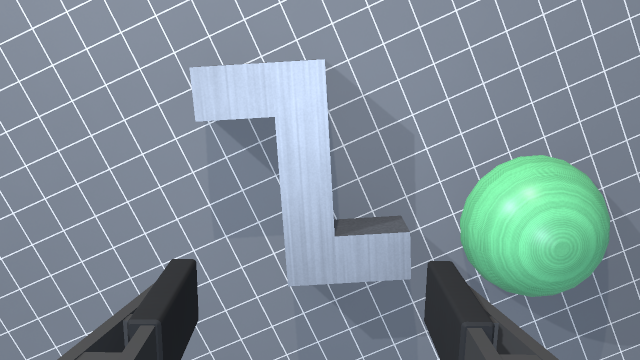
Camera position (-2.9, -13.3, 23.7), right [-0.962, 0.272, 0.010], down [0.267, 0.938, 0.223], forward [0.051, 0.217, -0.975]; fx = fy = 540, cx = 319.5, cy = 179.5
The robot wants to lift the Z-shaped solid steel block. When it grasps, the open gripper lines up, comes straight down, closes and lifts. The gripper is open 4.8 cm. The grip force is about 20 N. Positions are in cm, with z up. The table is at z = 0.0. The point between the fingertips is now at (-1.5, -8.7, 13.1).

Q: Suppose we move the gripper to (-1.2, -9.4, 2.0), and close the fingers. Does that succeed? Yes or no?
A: Yes

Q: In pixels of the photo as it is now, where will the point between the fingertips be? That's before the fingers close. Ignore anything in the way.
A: (301, 162)

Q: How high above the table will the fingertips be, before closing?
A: 2.0 cm

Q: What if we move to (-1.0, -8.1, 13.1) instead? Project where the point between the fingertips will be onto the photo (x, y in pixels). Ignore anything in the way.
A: (296, 320)

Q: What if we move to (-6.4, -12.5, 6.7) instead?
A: (432, 51)
